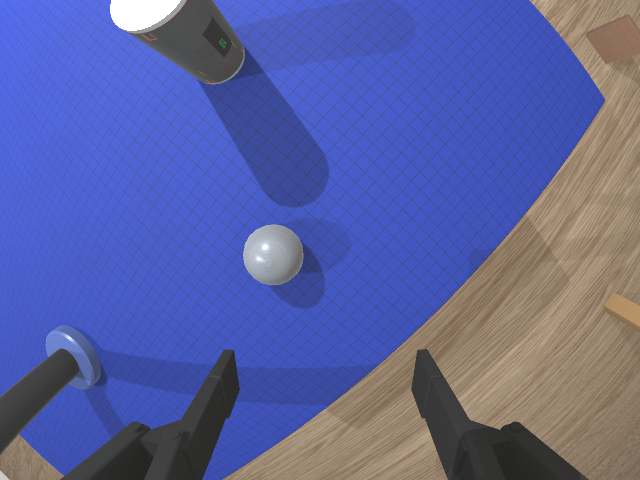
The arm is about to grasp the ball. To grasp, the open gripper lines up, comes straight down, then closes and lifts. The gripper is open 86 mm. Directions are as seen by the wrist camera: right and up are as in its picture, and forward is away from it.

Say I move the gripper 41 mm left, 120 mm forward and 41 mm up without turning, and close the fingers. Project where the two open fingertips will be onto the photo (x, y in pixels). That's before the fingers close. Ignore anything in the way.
(224, 266) and (326, 266)

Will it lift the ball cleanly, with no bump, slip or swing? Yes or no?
Yes

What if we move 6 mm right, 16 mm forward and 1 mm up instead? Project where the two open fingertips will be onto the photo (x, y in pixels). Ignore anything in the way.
(255, 357) and (416, 355)

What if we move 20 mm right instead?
(277, 372) and (450, 367)

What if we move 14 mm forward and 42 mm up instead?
(240, 282) and (410, 282)

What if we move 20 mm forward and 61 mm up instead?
(242, 244) and (407, 244)

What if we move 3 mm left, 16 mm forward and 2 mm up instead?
(239, 355) and (400, 356)

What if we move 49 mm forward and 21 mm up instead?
(254, 309) and (393, 309)

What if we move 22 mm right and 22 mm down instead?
(283, 410) and (450, 403)
